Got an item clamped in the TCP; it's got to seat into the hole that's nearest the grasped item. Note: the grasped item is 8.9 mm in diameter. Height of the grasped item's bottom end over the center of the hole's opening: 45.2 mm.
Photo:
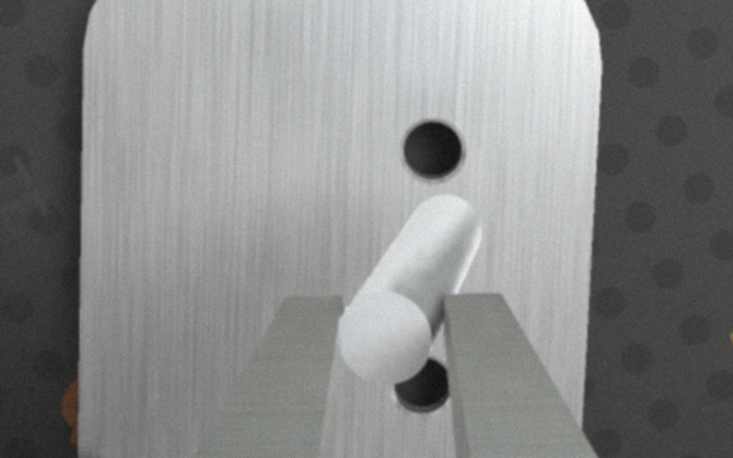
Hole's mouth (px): (433, 151)
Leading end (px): (445, 230)
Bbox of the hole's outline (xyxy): [403, 122, 462, 180]
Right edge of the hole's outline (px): (462, 151)
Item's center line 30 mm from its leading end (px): (402, 305)
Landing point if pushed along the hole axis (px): (434, 156)

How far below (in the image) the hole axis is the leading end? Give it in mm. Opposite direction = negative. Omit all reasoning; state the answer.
1

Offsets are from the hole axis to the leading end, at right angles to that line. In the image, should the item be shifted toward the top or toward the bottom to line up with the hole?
Toward the top

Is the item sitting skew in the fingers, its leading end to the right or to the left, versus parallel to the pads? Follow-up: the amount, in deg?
Right, 11°

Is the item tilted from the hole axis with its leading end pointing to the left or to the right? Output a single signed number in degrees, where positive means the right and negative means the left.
11

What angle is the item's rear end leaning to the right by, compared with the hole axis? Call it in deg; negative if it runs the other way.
-11
